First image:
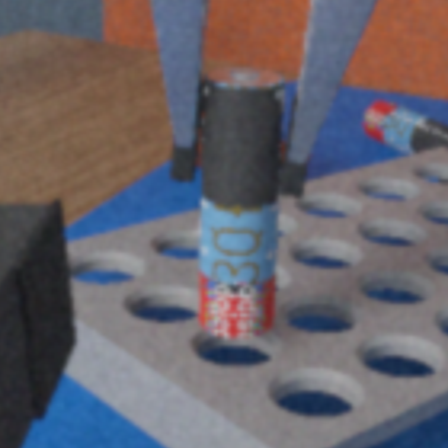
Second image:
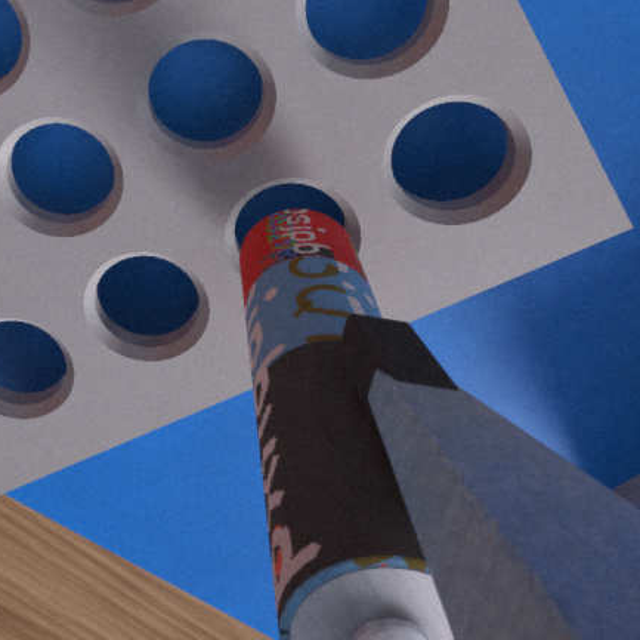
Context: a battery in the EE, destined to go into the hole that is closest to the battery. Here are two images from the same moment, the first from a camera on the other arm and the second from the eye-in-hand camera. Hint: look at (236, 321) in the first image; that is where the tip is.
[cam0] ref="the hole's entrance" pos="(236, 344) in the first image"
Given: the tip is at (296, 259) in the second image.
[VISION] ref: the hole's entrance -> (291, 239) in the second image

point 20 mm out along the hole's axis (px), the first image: (238, 280)
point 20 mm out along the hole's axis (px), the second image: (306, 298)
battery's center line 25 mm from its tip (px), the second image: (317, 345)
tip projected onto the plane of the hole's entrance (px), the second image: (292, 239)
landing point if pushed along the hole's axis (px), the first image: (235, 344)
